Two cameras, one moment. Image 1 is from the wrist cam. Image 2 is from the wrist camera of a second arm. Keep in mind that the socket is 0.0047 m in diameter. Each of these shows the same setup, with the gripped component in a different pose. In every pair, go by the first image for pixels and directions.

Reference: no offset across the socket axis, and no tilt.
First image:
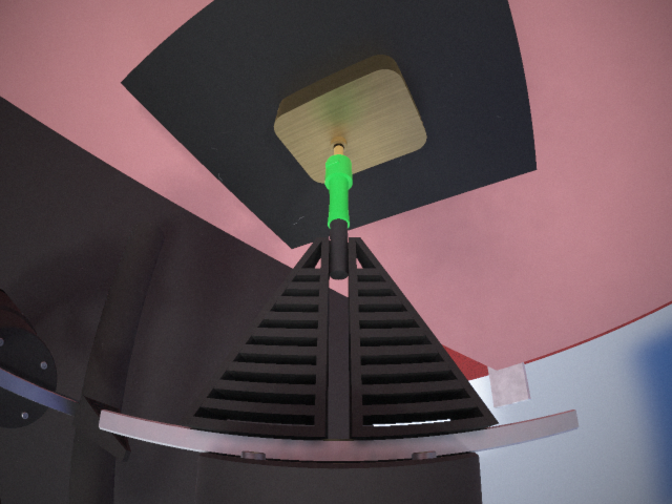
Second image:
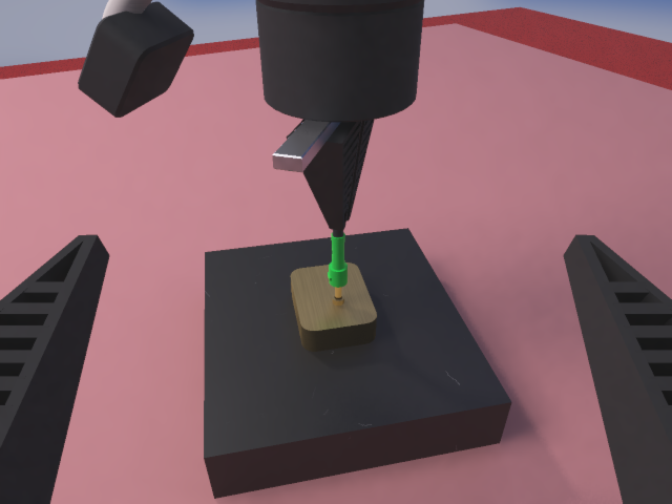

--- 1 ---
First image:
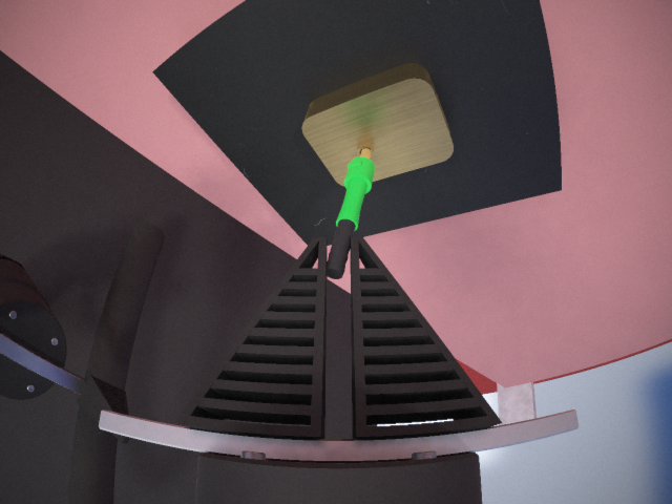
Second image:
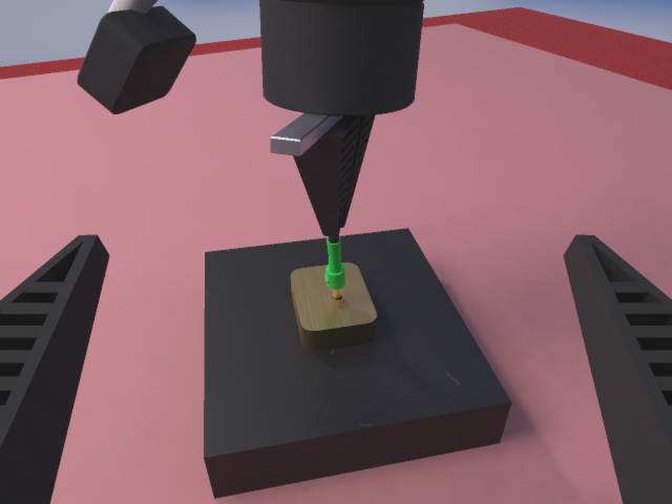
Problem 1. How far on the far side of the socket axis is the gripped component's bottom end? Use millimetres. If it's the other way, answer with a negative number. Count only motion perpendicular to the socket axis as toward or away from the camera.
-0.9
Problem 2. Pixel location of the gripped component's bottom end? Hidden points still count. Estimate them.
[366, 152]
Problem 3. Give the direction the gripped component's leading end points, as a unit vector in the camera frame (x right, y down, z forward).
[0.21, -0.78, 0.59]

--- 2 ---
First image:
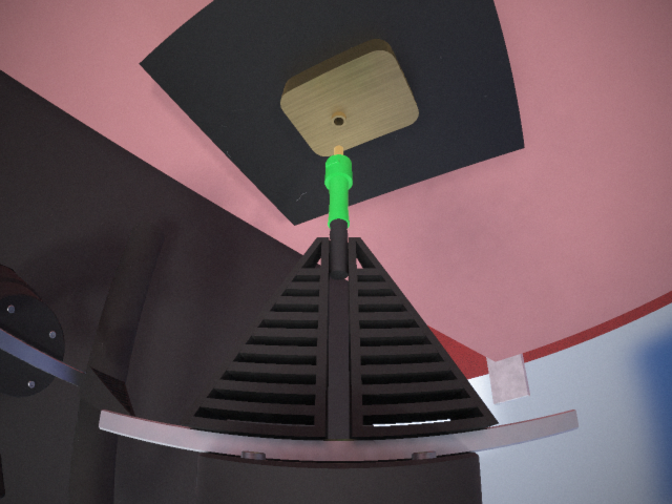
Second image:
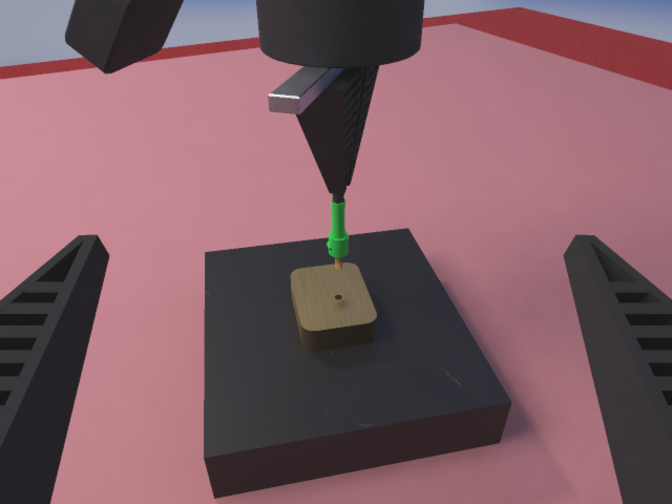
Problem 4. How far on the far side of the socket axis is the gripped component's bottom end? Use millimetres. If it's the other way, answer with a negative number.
0.2
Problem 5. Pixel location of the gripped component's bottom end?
[338, 149]
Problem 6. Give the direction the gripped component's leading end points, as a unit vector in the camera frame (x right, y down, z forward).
[0.00, -0.81, 0.59]

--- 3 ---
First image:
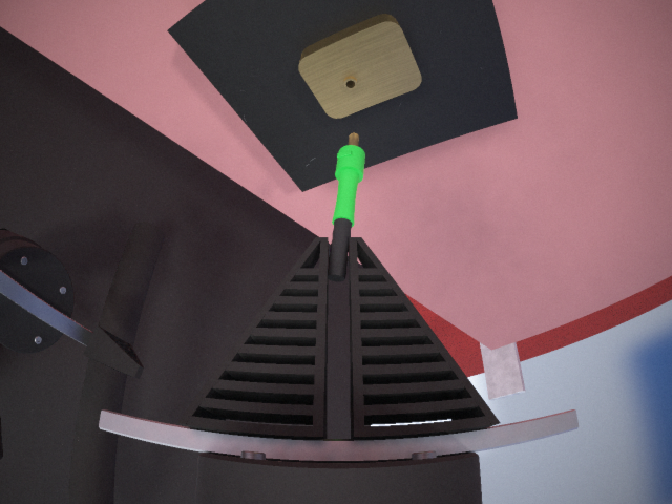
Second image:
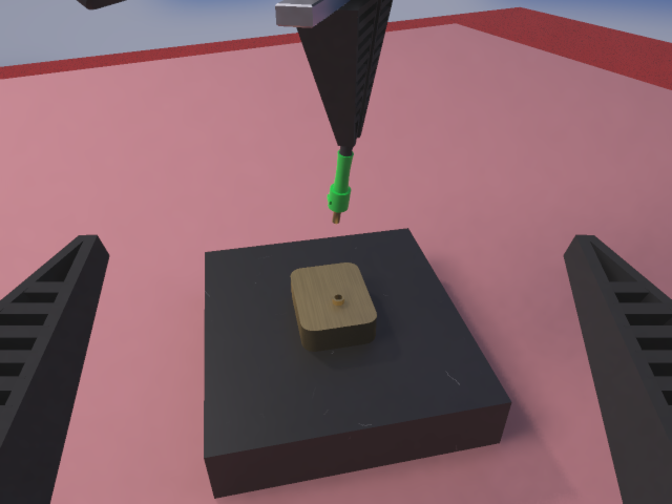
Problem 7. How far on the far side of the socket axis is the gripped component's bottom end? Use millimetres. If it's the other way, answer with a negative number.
-1.2
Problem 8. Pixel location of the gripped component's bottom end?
[354, 136]
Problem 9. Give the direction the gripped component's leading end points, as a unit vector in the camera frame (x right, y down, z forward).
[0.12, -0.88, 0.46]
